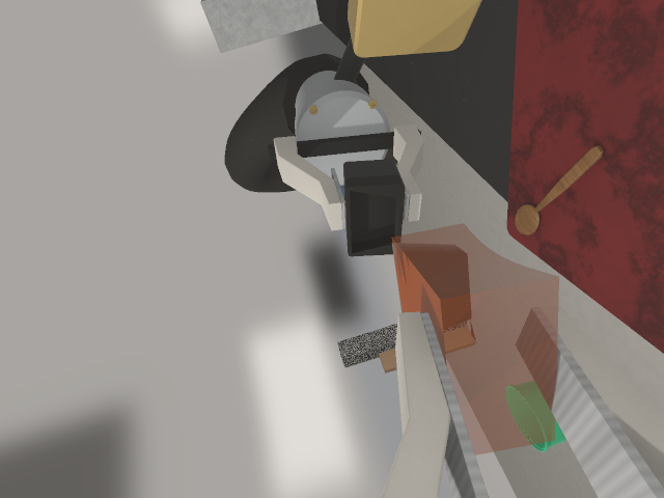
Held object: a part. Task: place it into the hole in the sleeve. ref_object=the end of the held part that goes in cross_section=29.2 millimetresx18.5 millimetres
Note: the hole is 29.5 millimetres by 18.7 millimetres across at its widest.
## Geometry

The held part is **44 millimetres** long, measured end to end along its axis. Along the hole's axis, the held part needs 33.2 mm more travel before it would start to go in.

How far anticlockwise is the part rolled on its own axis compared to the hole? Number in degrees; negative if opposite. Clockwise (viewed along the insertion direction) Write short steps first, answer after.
Across its leading end, its midline runs from [398, 284] to [454, 274]
Matched to the hole, that would run from [398, 281] to [454, 277]
So it's rolled about 7° anticlockwise
Final answer: 7
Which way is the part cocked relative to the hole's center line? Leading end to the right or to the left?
Left
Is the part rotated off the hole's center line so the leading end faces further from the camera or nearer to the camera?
Further
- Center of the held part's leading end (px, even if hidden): [426, 279]
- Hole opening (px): [374, 223]
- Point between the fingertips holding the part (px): [473, 328]
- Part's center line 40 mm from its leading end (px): [492, 363]
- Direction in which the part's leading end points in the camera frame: [-0.05, -0.30, 0.95]
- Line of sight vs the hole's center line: 34°
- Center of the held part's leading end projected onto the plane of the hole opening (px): [406, 222]
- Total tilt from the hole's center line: 19°
